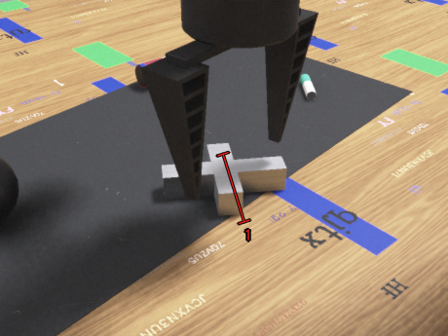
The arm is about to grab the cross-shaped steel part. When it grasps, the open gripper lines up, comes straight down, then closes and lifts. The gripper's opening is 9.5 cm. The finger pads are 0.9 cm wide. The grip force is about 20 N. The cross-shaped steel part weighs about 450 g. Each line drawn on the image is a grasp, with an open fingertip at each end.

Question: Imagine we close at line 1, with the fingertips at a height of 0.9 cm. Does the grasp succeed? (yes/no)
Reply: yes
